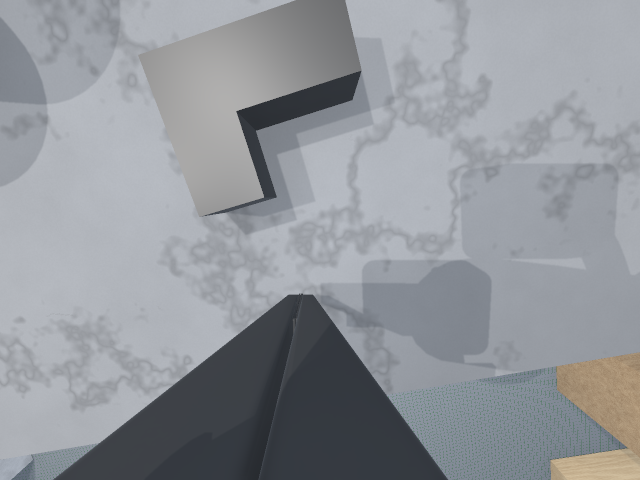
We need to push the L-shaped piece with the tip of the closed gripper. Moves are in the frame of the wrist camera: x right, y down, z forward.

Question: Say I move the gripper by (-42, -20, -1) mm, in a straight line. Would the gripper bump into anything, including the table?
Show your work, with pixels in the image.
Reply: Path of the gripper's tip: (301, 305) to (205, 260)
Height above the table: 18 mm to 16 mm
Nothing is in the way.
Answer: No.
